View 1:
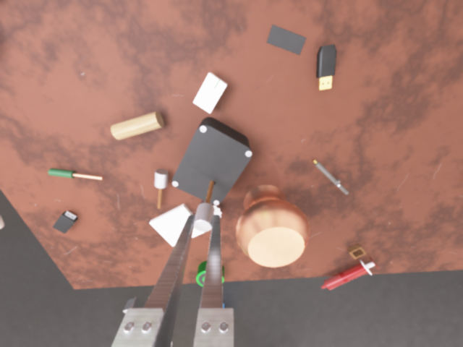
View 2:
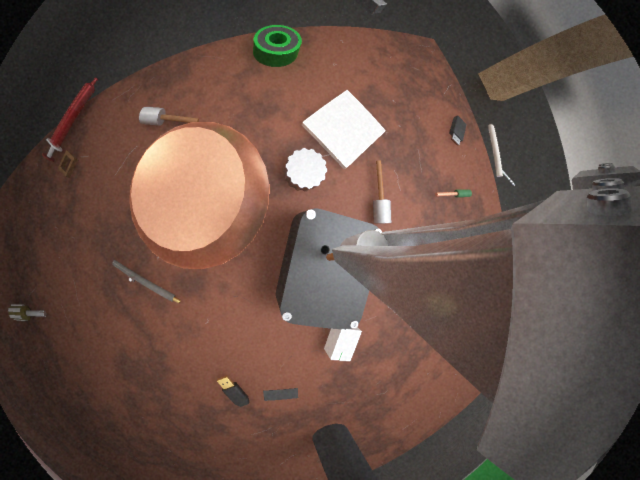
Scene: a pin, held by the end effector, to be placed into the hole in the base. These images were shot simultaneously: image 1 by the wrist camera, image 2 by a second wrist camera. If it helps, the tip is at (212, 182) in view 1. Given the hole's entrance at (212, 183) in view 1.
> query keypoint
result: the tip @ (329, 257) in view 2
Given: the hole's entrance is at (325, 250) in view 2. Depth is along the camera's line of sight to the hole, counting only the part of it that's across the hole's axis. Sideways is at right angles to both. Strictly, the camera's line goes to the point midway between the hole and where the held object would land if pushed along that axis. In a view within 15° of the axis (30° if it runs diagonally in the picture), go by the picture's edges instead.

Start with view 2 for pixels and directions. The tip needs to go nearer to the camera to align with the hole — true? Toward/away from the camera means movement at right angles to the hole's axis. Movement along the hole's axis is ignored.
yes
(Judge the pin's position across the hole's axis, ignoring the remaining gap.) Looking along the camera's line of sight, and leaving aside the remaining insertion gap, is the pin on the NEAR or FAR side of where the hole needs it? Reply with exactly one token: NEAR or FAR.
FAR
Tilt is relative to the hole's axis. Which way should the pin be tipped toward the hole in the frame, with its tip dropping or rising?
rising
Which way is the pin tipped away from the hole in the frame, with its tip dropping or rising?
dropping
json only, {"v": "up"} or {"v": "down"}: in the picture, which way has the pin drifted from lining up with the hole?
{"v": "down"}
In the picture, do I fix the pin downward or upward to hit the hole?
Fix it upward in the picture.
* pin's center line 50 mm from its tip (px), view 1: (204, 218)
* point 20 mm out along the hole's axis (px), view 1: (211, 193)
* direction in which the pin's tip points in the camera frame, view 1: [0.07, -0.62, 0.78]
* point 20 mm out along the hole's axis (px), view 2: (334, 253)
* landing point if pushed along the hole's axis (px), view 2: (327, 256)
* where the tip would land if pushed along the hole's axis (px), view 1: (212, 179)
